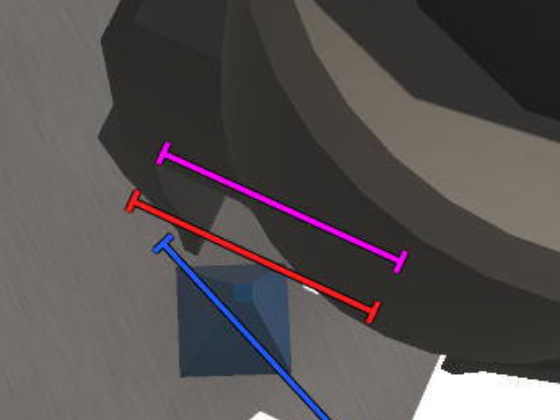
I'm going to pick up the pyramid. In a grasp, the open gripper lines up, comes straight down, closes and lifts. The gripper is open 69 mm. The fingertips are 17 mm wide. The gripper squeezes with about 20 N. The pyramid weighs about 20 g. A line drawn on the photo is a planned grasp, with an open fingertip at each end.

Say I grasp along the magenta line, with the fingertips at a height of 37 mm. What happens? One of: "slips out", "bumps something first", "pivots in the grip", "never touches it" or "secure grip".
never touches it
